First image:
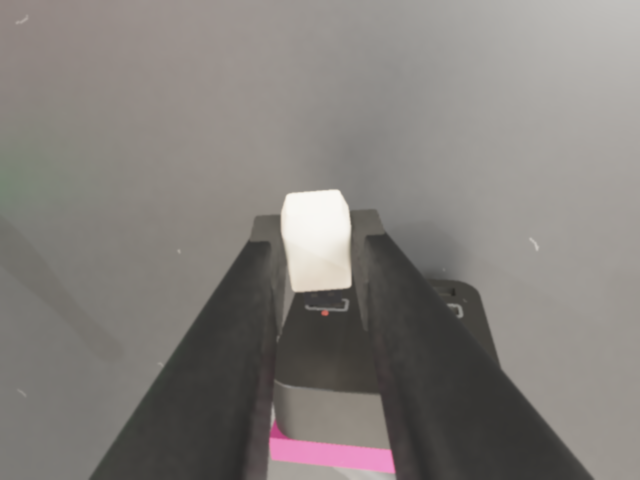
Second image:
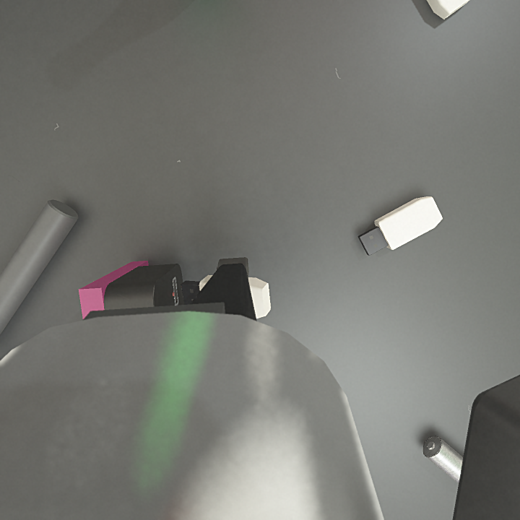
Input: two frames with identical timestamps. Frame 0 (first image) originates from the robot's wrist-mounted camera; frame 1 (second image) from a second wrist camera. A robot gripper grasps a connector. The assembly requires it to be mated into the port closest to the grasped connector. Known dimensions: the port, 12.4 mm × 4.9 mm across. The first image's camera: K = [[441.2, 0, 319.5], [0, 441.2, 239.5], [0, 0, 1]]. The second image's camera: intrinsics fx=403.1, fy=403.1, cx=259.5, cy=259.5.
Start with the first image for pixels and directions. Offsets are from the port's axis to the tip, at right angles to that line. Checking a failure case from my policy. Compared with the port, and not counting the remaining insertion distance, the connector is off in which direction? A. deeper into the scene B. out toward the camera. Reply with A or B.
B
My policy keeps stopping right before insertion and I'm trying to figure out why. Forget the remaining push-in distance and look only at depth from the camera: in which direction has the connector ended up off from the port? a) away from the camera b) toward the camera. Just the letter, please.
b
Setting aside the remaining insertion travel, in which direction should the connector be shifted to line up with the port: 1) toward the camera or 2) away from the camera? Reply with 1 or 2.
2
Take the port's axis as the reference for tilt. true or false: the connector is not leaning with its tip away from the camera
false
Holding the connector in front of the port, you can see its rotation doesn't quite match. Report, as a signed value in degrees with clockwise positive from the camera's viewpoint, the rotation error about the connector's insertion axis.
-11 degrees
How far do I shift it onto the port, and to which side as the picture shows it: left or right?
1 mm to the right
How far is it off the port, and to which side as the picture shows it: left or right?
1 mm to the left
